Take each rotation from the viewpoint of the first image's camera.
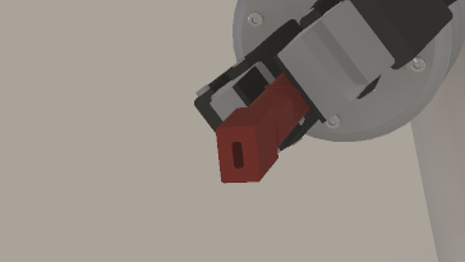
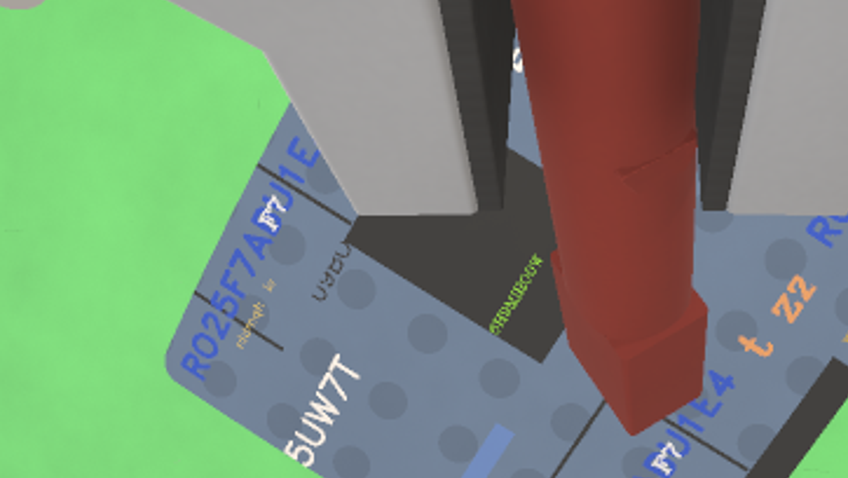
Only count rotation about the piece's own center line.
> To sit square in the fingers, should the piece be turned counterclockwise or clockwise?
Counterclockwise
